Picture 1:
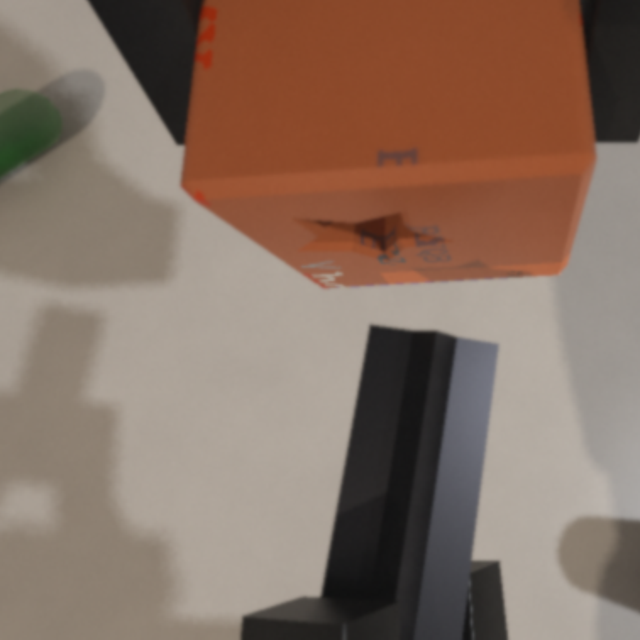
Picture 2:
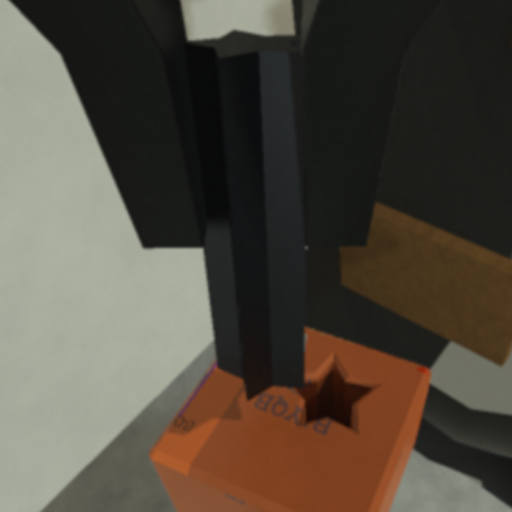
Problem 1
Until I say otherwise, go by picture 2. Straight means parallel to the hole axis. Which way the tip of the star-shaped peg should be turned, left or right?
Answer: It should be turned to the right.
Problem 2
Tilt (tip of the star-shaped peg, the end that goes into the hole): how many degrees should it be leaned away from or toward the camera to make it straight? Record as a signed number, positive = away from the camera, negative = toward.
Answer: 11°
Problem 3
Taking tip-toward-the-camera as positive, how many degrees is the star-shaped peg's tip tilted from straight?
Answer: 11 degrees
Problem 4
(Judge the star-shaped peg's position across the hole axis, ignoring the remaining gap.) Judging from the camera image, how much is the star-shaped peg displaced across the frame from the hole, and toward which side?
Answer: 12.4 mm toward the left
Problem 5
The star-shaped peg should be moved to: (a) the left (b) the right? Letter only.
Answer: b
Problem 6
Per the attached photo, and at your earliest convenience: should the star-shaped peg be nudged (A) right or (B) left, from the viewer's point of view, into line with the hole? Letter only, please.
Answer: A
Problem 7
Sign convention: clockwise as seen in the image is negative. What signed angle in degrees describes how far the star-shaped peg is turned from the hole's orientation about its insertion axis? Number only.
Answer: 25
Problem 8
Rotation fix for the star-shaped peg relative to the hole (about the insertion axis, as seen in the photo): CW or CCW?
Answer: CW
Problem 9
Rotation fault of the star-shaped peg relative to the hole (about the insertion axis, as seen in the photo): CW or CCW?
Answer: CCW
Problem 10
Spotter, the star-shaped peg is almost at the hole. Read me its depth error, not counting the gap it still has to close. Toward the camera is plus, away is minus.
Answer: +1.0 mm
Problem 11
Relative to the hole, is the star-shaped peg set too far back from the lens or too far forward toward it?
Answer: Too far forward toward the lens, 1.0 mm.
